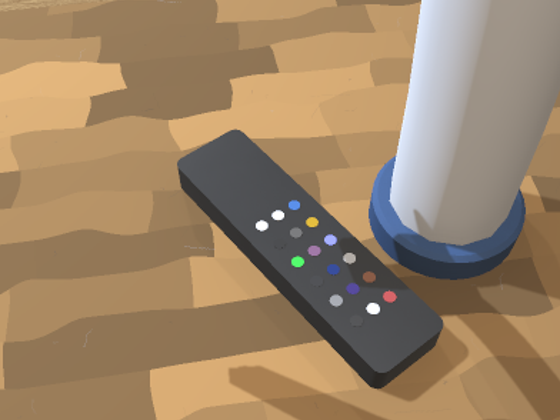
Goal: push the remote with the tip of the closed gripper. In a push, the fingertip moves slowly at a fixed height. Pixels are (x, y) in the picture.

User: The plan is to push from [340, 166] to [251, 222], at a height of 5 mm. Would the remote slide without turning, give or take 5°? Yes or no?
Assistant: No
